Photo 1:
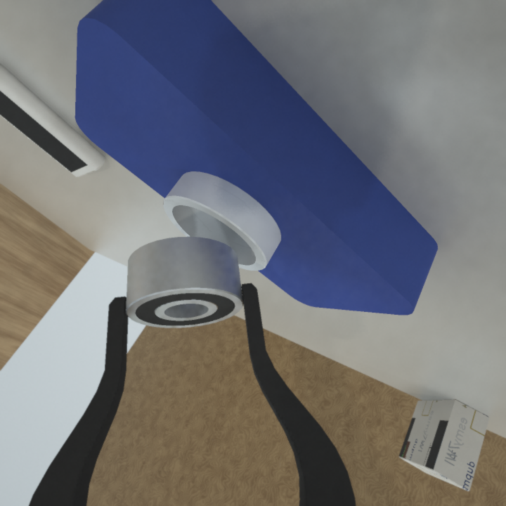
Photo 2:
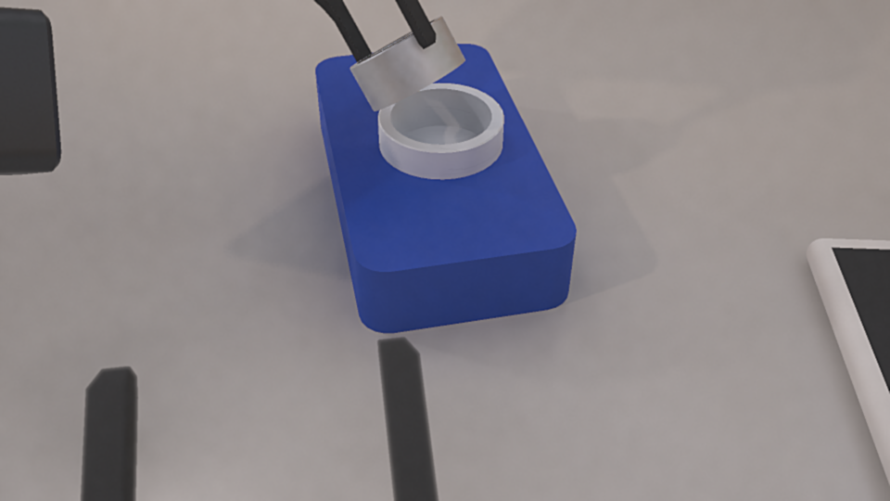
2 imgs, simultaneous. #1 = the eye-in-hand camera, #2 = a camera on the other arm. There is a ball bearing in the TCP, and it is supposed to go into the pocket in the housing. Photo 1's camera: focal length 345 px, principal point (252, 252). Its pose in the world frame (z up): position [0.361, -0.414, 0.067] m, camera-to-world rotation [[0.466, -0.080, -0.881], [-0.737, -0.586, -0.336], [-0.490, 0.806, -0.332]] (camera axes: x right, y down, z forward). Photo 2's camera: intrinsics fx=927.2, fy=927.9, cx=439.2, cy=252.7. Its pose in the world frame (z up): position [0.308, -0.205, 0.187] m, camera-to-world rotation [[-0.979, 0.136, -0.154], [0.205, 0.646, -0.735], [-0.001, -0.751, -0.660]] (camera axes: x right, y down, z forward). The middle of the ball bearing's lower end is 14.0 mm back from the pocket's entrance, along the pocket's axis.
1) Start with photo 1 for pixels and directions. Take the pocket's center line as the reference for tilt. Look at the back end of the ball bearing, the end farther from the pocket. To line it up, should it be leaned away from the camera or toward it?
Away

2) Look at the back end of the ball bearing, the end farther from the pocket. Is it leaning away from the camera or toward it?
Toward it

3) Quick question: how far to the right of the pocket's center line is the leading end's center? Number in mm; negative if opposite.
-2.7

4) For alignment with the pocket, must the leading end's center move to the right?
Yes

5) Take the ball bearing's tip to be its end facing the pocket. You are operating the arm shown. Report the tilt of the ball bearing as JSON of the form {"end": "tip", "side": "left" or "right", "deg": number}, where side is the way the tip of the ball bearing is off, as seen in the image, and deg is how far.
{"end": "tip", "side": "left", "deg": 32.2}

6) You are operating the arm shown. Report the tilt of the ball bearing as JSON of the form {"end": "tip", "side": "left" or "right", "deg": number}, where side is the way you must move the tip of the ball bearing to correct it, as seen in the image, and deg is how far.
{"end": "tip", "side": "right", "deg": 32.2}

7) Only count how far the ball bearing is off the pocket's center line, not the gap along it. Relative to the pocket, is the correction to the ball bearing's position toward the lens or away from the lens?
Away from the lens

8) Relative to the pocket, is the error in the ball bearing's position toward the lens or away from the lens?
Toward the lens
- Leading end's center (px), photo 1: (184, 264)
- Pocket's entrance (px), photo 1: (213, 237)
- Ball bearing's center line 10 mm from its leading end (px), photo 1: (186, 297)
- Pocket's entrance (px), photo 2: (441, 115)
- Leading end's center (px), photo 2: (419, 85)
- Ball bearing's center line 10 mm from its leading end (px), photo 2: (402, 54)
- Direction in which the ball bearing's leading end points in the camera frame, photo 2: [0.48, 0.84, 0.25]
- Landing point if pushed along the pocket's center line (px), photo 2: (419, 126)
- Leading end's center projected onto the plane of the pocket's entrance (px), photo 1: (211, 225)

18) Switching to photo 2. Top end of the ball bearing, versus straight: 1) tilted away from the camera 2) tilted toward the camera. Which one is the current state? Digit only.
1

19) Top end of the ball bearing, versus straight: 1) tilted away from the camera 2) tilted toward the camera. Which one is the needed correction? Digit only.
2

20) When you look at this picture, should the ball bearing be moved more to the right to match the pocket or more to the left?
right
